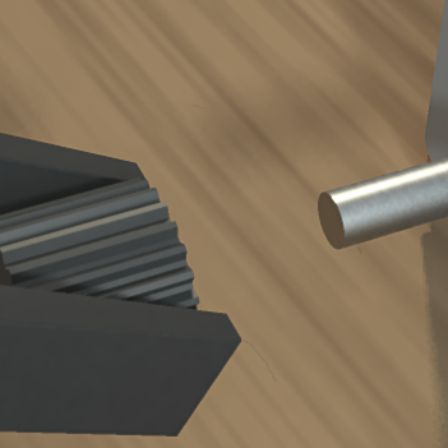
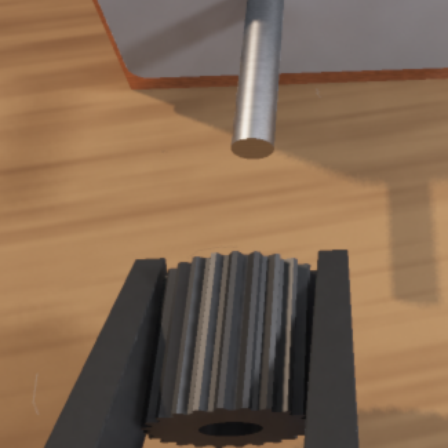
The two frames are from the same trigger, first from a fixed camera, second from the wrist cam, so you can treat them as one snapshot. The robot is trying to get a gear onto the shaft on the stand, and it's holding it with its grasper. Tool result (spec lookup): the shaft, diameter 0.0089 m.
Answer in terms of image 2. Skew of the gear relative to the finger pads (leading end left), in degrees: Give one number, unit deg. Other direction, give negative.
0
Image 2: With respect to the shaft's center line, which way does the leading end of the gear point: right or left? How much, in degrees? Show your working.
Leading end at [243, 281]
20 mm back along its center line: [232, 404]
If it were straight, that would be at [232, 404]
The difference has a component of 0.1 px right
At about 6.17 px/mm, that's 0.1 / 6.17 = 0.0 mm
Its back end leans asin(0.0 / 20) = 0° that way
Answer: 0 degrees
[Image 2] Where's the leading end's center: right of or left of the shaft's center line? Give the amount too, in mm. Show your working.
Leading end at [243, 281], shaft at [252, 148]
Gap along the axis ≈ 27.1 mm
Pushed straight on, it lands at [255, 148]
Its miss has a component of 2.7 px right
Scale that way ≈ 4.88 px/mm
Offset = 2.7 / 4.88 = 0.6 mm
Answer: right, 0.6 mm
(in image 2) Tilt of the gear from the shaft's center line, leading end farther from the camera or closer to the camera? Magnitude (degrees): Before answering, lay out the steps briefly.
Leading end at [243, 281]
20 mm back along its center line: [232, 404]
If it were straight, that would be at [232, 404]
The difference has a component of 0.1 px farther from the camera
At about 1.56 px/mm, that's 0.1 / 1.56 = 0.1 mm
Its back end leans asin(0.1 / 20) = 0° that way
Answer: 0 degrees
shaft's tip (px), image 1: [331, 220]
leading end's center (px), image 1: [163, 273]
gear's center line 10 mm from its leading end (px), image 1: [97, 293]
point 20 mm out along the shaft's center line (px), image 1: [207, 257]
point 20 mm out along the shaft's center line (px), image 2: [243, 243]
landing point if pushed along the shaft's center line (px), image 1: [332, 223]
